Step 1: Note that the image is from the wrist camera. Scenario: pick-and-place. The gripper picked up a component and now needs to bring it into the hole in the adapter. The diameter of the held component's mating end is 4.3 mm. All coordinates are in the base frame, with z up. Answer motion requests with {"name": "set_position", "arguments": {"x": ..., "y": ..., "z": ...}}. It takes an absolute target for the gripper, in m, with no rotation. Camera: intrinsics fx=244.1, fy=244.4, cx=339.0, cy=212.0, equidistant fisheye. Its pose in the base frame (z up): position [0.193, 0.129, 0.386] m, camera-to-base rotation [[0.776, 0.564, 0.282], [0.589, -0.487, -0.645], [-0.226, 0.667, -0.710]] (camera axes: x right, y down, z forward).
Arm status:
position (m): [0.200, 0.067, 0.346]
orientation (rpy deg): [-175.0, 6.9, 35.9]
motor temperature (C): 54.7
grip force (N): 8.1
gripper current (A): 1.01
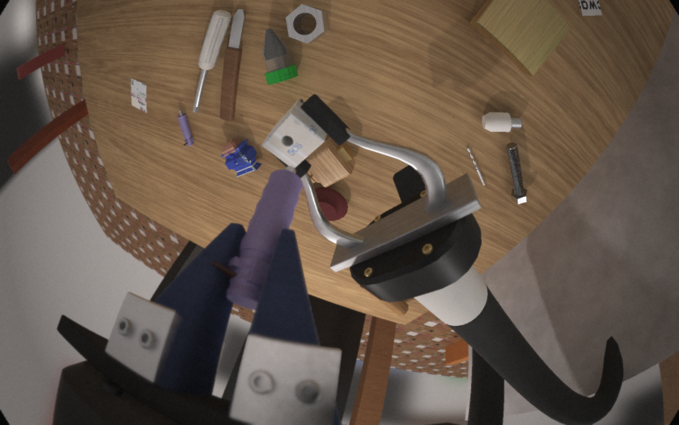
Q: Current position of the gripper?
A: [0.200, 0.067, 0.346]

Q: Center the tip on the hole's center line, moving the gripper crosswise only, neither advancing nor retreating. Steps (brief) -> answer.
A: Now at [0.200, 0.067, 0.346]
Move by [-0.007, 0.004, 0.001]
x: 0.200 - 0.007 = 0.193
y: 0.067 + 0.004 = 0.071
z: 0.346 + 0.001 = 0.347
=> {"name": "set_position", "arguments": {"x": 0.193, "y": 0.071, "z": 0.347}}

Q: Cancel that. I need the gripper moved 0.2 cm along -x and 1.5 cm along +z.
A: {"name": "set_position", "arguments": {"x": 0.198, "y": 0.067, "z": 0.361}}
